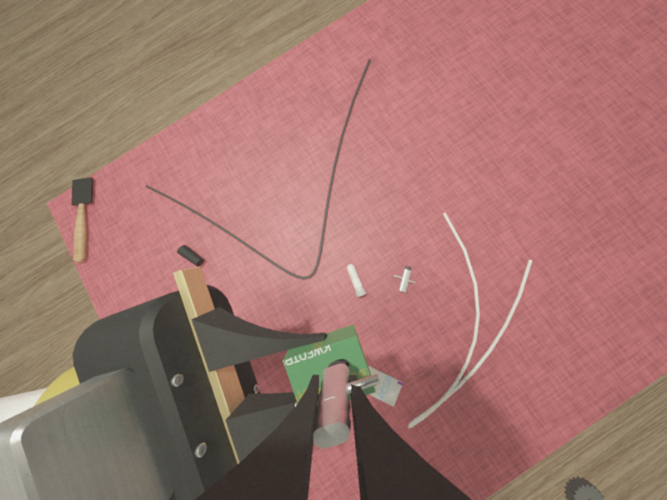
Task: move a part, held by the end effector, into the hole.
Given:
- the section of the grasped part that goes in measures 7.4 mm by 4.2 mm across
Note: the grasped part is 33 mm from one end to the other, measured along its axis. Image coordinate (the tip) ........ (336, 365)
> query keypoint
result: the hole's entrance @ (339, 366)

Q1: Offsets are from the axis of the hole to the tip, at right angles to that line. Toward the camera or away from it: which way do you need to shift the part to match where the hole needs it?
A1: Away

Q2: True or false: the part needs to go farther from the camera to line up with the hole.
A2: True

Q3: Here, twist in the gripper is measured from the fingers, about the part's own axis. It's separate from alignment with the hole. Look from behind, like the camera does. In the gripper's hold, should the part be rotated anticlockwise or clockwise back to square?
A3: It should be rotated clockwise by 20 degrees.

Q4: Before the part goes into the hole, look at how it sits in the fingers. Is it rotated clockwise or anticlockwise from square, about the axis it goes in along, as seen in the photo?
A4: It's rotated anticlockwise from square.

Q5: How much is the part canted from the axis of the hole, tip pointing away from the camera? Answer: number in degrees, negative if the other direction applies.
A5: -1

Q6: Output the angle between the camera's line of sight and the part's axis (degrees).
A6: 28

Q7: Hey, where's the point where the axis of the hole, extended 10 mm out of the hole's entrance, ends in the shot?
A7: (339, 379)

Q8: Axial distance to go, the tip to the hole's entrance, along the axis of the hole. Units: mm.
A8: 8 mm

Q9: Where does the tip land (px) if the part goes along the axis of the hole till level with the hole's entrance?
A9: (336, 356)

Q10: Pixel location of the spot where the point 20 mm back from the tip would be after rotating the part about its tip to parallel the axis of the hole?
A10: (335, 399)
